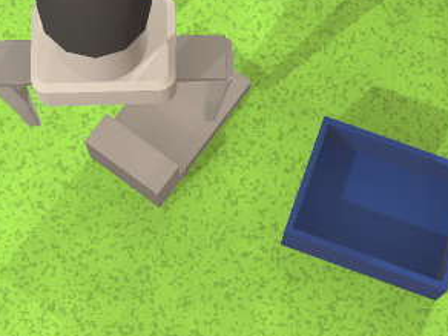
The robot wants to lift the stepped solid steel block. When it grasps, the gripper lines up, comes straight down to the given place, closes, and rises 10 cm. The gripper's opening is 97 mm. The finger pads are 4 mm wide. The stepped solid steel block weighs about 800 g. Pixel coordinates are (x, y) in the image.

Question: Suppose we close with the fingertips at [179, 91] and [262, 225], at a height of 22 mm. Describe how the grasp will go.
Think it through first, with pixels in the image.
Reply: Way in: clear.
Between the pads: nothing. They close 8 mm short of it.
Answer: The fingers miss it, and close on air.
